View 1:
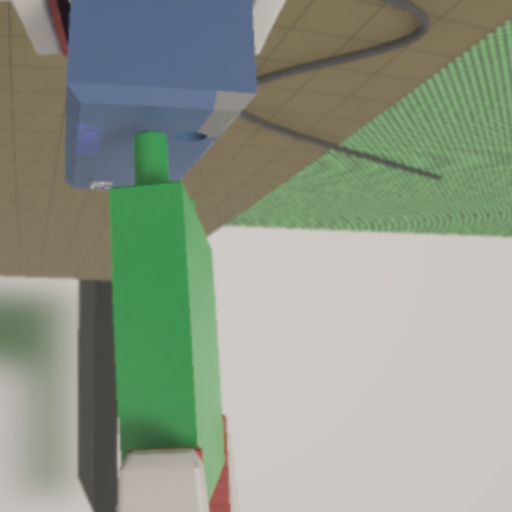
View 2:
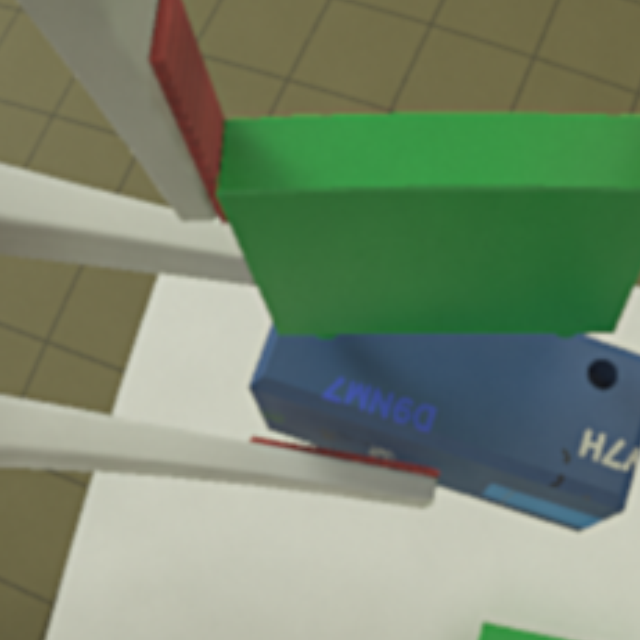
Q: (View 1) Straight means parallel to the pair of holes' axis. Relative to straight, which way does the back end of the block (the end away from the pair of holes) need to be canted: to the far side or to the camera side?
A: Far side

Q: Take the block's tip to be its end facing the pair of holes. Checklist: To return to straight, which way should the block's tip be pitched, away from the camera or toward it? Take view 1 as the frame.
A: The tip should be pitched 5° toward the camera.

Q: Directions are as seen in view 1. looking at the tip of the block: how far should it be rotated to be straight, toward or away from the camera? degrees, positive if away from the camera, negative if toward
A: -5°

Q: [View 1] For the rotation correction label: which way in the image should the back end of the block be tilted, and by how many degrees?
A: Left, 3°

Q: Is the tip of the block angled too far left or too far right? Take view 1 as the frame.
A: Too far left

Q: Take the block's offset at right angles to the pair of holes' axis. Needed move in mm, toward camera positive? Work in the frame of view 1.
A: -8.5 mm

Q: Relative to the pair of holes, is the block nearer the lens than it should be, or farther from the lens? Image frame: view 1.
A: Nearer
